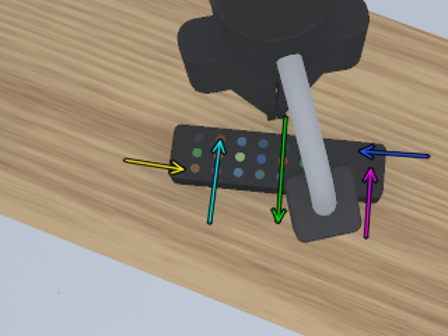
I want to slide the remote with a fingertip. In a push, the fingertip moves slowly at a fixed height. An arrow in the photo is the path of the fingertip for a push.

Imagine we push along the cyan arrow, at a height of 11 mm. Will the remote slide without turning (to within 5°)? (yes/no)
no
